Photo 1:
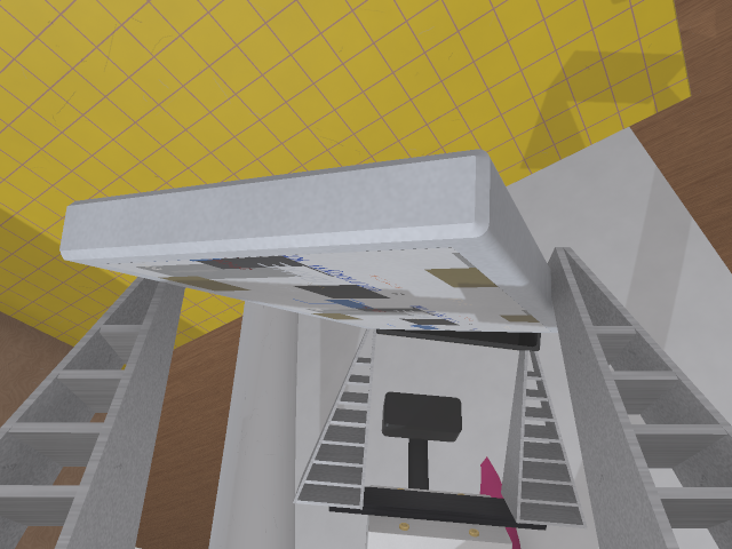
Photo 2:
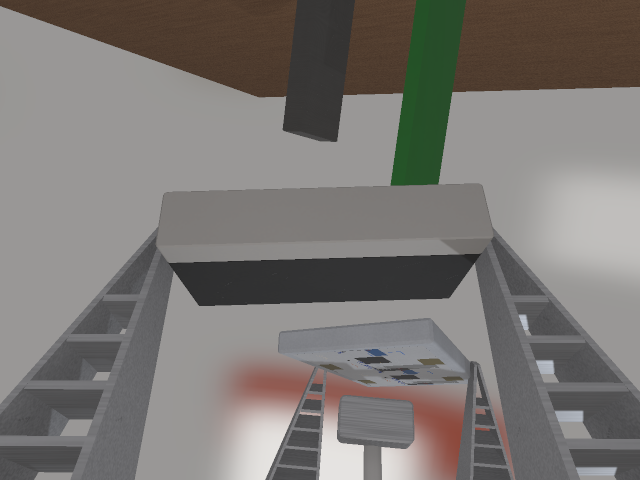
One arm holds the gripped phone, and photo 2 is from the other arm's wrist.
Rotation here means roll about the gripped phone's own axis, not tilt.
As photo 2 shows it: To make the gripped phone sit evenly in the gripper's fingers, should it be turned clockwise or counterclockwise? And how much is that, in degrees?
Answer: 4° clockwise
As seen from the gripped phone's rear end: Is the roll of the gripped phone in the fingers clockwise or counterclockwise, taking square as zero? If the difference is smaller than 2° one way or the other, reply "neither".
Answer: Clockwise
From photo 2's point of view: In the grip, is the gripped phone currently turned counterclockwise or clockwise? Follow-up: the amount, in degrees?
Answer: 4° counterclockwise
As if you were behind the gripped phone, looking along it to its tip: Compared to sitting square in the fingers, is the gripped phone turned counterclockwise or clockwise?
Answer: Clockwise
